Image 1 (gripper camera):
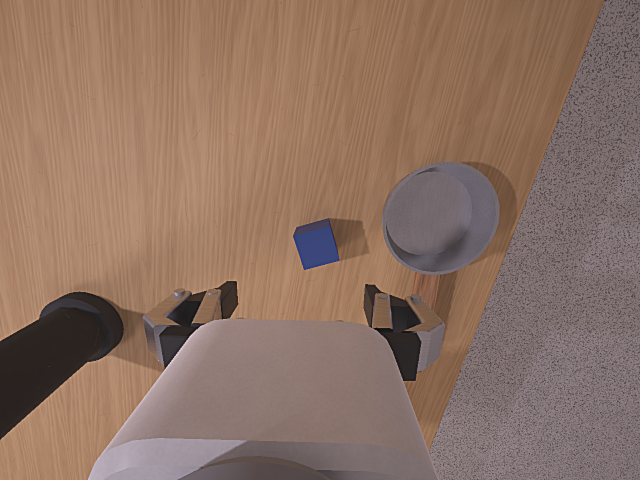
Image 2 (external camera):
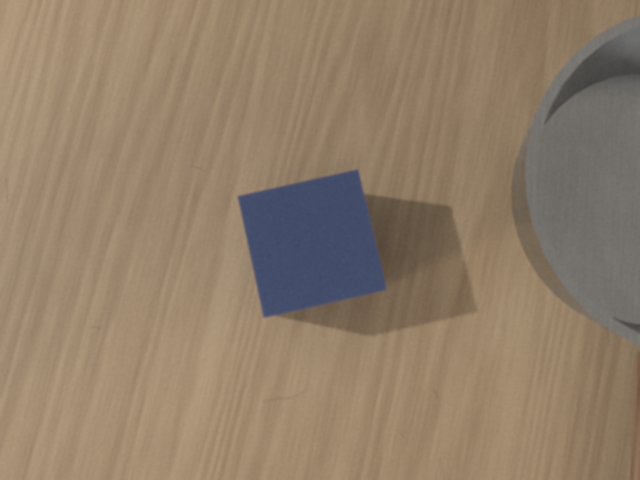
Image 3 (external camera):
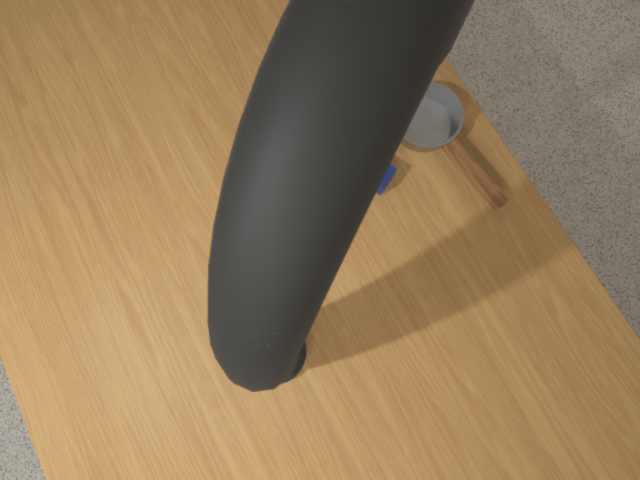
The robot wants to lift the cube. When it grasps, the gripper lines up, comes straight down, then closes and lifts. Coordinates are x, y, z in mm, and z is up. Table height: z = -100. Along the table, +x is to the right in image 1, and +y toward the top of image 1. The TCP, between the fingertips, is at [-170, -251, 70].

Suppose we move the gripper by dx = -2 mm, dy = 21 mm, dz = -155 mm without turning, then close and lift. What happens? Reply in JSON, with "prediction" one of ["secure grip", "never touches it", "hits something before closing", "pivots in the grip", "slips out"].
{"prediction": "never touches it"}
